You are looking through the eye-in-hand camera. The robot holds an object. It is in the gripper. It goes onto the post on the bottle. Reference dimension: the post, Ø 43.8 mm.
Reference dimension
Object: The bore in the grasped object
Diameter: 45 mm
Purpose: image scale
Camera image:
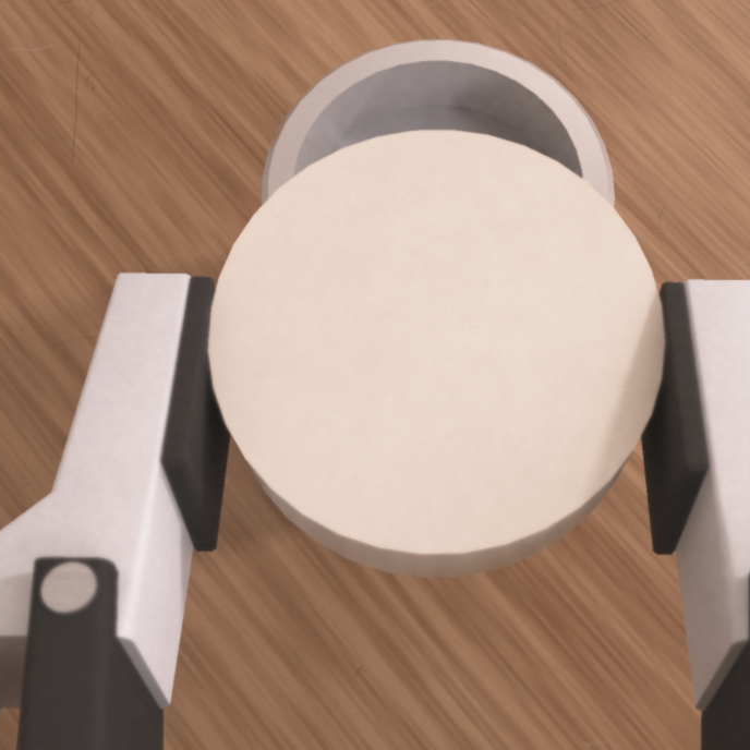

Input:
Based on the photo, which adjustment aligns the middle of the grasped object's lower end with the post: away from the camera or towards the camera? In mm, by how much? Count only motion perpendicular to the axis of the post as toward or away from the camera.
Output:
away, 24.6 mm
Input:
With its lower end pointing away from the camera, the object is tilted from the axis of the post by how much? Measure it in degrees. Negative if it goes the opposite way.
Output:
0
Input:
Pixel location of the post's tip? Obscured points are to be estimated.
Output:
[438, 184]
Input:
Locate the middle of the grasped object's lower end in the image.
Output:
[437, 371]
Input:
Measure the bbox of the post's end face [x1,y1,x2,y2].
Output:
[268, 41, 607, 342]
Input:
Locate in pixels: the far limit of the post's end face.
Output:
[440, 40]
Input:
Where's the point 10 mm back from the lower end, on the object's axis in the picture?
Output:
[437, 340]
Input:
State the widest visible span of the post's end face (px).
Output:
340 px
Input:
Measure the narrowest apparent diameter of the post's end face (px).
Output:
300 px
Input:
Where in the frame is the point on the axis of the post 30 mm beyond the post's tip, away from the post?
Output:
[440, 38]
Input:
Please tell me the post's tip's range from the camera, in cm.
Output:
14.6 cm
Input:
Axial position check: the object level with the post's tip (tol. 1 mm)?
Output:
yes
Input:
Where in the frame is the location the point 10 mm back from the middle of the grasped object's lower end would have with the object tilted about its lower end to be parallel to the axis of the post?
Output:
[438, 341]
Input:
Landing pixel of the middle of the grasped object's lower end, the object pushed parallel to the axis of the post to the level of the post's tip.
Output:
[437, 372]
